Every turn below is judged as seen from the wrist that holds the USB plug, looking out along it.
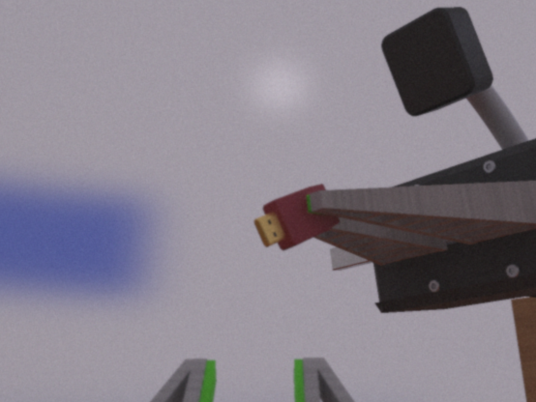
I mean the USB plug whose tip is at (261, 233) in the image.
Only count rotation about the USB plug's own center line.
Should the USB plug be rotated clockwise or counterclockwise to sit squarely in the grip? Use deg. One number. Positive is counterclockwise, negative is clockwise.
+4
